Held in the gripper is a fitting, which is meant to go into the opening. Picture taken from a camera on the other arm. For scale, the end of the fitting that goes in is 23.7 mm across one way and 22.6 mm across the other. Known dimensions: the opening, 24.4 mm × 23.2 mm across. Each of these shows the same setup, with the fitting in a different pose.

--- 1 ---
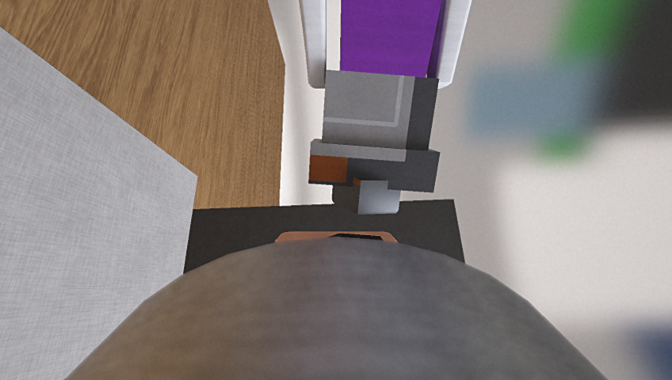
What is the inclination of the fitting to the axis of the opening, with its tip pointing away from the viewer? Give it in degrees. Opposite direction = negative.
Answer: 9

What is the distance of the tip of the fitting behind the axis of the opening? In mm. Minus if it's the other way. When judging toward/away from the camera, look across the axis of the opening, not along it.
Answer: 2

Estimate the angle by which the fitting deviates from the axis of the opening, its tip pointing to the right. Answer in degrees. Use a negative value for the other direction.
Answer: -5

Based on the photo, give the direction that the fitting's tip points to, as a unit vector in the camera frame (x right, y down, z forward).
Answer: [-0.08, 0.97, 0.25]

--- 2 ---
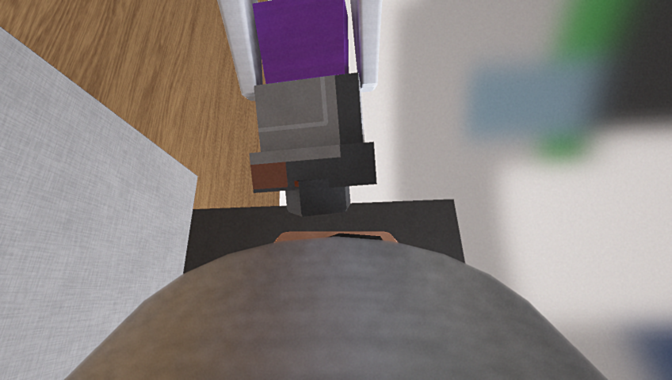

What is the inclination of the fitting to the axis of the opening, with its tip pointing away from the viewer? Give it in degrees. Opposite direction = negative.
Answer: 0

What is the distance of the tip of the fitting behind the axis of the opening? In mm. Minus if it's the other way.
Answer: 0

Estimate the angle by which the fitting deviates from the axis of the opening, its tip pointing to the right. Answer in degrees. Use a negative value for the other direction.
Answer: 5

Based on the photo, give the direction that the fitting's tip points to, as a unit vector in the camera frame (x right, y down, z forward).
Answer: [0.08, 0.99, 0.09]

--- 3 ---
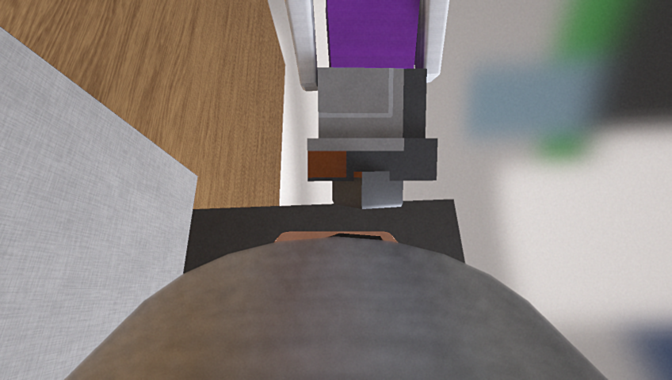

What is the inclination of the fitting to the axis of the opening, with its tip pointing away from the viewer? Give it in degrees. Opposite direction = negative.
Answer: 0

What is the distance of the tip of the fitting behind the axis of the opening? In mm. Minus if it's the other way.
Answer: -1

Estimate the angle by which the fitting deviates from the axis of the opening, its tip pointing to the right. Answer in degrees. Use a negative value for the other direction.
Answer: 0

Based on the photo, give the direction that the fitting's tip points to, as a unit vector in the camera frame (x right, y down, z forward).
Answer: [0.00, 1.00, 0.09]

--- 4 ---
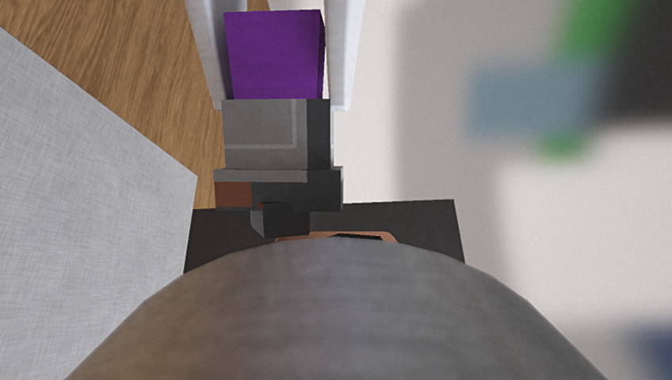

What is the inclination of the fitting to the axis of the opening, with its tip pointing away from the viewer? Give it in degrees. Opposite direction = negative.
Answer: 4

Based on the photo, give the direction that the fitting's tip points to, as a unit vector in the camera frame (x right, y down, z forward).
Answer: [0.00, 0.99, 0.16]

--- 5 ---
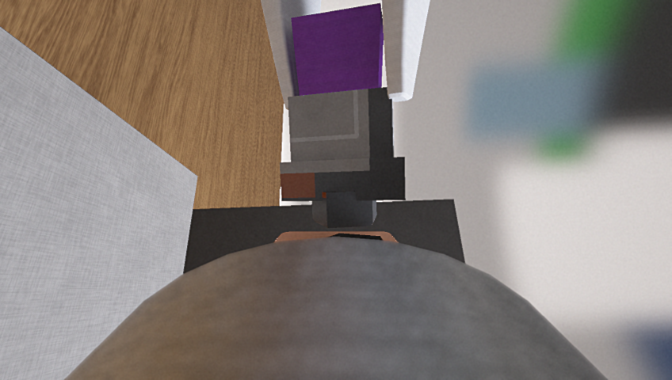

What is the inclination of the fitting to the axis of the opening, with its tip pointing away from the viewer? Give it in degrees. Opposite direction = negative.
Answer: -1

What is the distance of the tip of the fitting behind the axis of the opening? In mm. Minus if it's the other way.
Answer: 0

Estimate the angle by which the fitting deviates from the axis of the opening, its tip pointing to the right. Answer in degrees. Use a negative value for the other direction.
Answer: 2

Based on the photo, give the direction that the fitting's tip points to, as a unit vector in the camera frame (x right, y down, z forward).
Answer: [0.04, 1.00, 0.07]

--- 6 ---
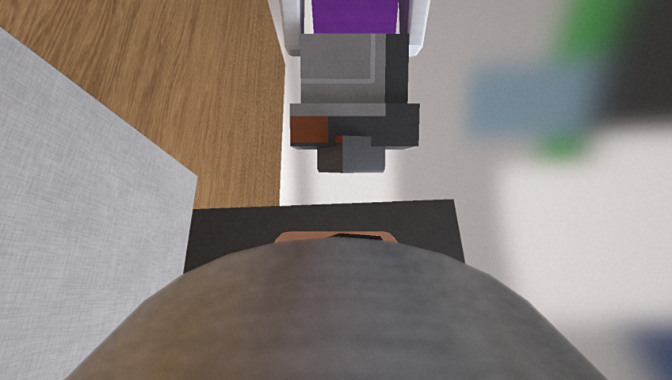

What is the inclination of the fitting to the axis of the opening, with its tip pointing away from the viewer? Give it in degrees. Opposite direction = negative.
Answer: 0

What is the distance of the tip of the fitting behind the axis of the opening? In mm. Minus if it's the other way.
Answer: 0

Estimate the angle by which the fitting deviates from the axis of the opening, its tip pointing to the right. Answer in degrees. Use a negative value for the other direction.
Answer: 0

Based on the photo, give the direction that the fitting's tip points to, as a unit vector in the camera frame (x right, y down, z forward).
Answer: [0.00, 1.00, 0.09]

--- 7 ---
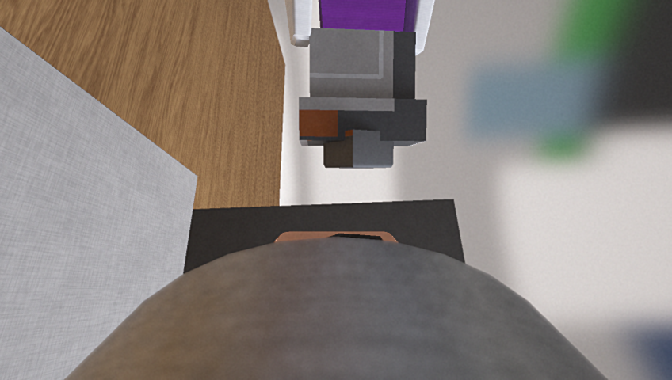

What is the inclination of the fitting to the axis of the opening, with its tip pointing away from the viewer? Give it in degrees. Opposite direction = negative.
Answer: -2

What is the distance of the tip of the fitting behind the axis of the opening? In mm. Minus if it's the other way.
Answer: 0

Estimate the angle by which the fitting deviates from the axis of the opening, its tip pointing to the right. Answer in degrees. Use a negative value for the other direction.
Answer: 0

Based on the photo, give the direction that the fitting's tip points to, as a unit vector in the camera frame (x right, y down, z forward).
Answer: [0.00, 1.00, 0.06]

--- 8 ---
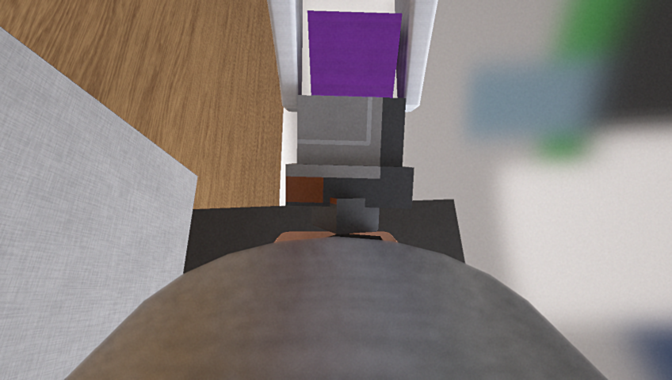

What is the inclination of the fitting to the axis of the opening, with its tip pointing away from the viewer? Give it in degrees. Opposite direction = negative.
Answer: 1

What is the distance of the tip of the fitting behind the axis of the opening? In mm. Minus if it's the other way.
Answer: 0

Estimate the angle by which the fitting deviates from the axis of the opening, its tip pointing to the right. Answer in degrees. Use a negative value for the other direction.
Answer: -2

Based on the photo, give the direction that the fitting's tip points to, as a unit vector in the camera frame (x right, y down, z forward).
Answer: [-0.03, 0.99, 0.11]
